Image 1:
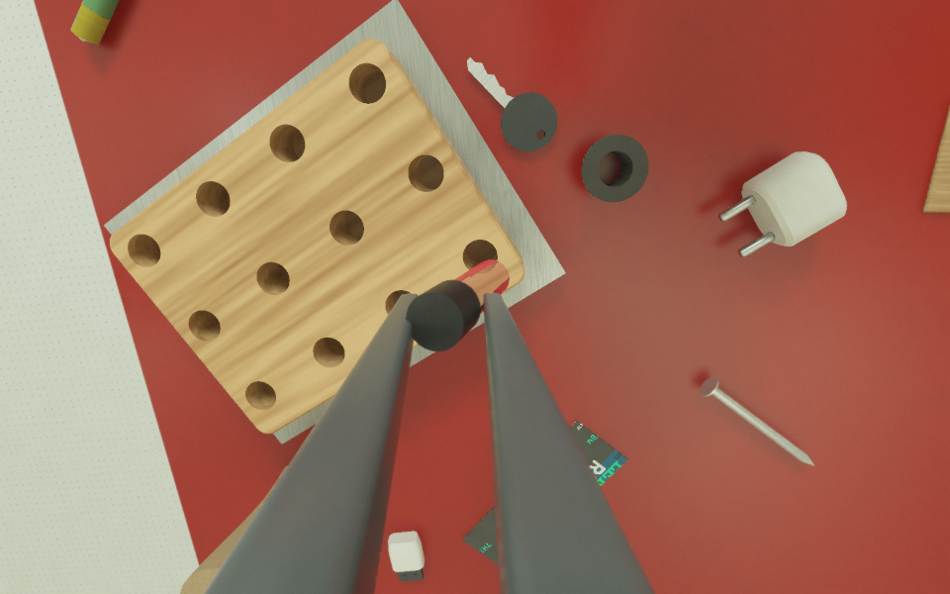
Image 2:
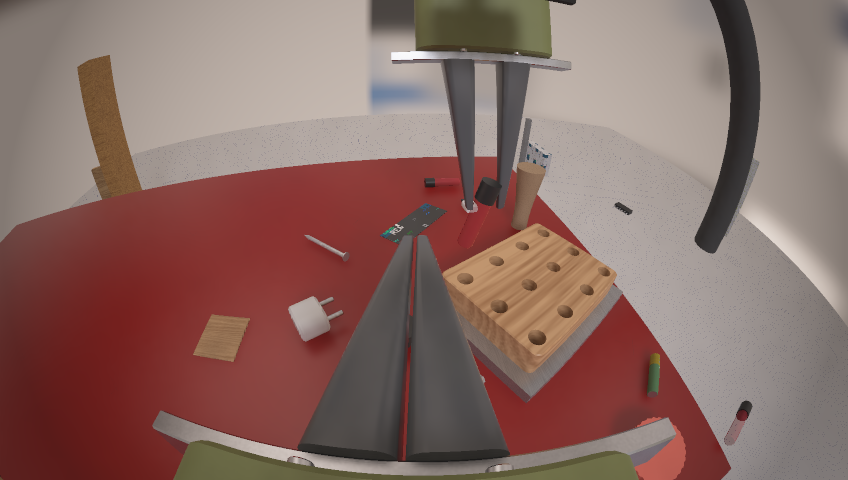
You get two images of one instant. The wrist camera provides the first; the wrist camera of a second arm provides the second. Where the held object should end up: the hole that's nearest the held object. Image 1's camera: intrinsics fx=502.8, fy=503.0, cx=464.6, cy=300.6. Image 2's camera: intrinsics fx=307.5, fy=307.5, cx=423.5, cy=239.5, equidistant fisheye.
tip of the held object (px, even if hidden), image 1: (492, 277)
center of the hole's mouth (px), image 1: (480, 256)
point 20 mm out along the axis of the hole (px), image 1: (478, 266)
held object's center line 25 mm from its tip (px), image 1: (470, 294)
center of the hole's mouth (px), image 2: (465, 278)
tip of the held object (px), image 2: (464, 243)
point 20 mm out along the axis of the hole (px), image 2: (468, 260)
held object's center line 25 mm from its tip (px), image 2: (476, 217)
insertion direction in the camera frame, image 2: [-0.03, 0.81, 0.59]
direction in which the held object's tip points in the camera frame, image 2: [-0.29, 0.78, 0.56]
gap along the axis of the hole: 36.9 mm
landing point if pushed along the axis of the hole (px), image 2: (459, 278)
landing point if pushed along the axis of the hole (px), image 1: (492, 257)
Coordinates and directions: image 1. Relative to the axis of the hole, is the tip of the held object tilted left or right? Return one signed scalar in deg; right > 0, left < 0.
15
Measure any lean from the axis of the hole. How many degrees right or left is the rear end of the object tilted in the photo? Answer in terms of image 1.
15° left.
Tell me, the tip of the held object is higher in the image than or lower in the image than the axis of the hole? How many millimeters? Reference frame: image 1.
0.2 mm lower
